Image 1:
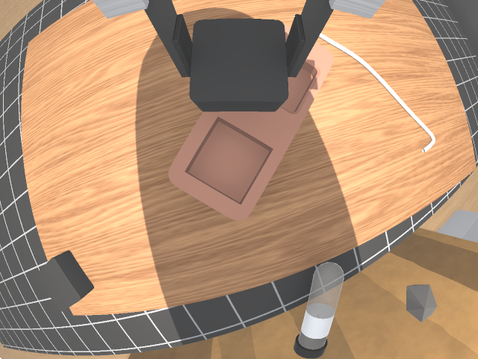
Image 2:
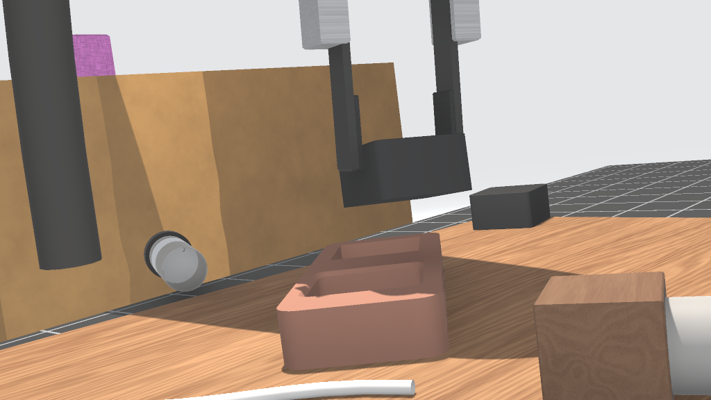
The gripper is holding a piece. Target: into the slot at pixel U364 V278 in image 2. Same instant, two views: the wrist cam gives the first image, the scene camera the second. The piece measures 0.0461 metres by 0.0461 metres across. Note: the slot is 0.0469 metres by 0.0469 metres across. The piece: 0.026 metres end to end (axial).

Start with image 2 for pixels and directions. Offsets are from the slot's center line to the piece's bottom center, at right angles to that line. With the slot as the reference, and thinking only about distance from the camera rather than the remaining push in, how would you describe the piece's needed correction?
Closer to the camera
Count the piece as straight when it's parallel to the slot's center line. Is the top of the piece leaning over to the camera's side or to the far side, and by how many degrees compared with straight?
To the far side, 8 degrees.
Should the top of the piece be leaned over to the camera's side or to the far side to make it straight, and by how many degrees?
To the camera's side, 8 degrees.
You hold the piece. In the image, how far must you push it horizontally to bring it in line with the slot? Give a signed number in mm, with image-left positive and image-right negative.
+23 mm
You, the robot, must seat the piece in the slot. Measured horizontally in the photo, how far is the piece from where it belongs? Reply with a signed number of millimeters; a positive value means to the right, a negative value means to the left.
+23 mm
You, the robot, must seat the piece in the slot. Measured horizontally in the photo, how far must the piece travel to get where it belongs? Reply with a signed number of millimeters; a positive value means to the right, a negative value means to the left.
-23 mm
